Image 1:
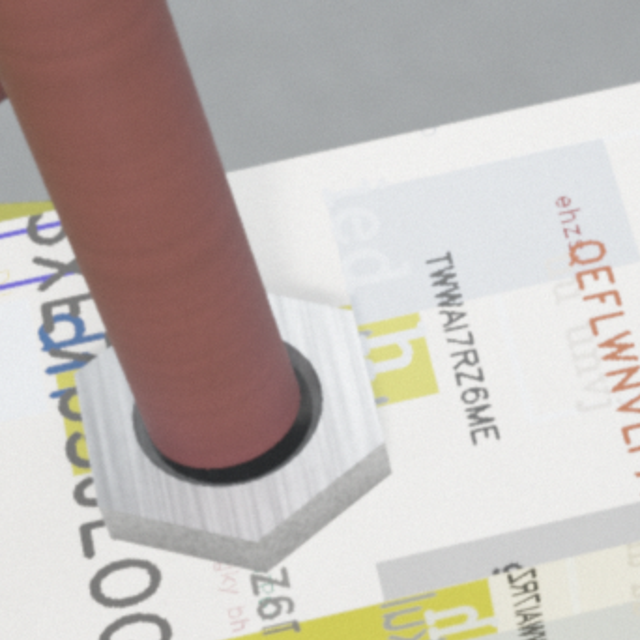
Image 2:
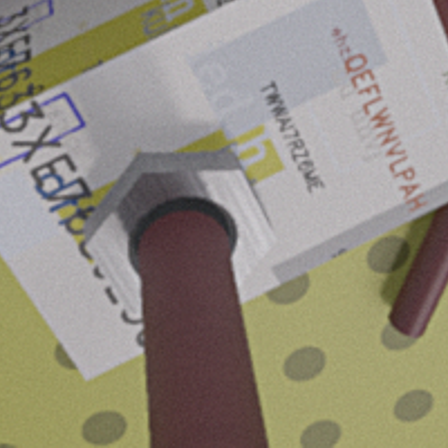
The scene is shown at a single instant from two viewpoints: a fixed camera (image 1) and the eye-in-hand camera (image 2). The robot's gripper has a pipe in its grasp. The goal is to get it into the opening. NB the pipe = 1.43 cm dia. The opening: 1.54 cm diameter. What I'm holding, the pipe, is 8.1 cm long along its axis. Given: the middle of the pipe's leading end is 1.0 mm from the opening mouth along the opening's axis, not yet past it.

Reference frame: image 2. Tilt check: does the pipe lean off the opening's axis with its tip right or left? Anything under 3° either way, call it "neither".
Right

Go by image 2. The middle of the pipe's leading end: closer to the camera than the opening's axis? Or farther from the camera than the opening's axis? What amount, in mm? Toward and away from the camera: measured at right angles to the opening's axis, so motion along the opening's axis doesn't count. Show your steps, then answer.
Image 2: tip at [184, 251], opening at [183, 243]
Image 1: tip at [223, 407], opening at [227, 407]
Let g be the gap along the axis, d the offset away from image 2's camera, and s the offset to the right in image 2
s ≈ -0.2 mm
In image 2 it looks 1.2 mm out along the axis: 0.63 g + 0.78 d = 1.2
In image 1 it looks 0.1 mm out along the axis: 0.6 g - 0.77 d - 0.23 s = 0.1
Solving: g = 1.0 mm, d = 0.7 mm
=> 0.7 mm farther

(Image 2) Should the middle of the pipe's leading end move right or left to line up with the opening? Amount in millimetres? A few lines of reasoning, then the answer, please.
Tip at [184, 251], opening at [183, 243]
Gap along the axis ≈ 1.0 mm
Pushed straight in, it lands at [182, 247]
Its miss has a component of 1.3 px left
Scale that way ≈ 6.43 px/mm
Offset = 1.3 / 6.43 = 0.2 mm
=> 0.2 mm right

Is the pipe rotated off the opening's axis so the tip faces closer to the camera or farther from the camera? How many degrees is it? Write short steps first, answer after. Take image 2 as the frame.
If it were straight, the pipe would be seen about 39° from end-on
It's seen about 34° from end-on
Its back end leans 39 - 34 = 5° closer to the camera, so its tip points farther from the camera
=> 5° farther
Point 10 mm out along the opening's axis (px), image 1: [207, 342]
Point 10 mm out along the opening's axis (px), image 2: [194, 285]
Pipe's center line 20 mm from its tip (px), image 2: [194, 334]
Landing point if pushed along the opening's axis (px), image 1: [225, 413]
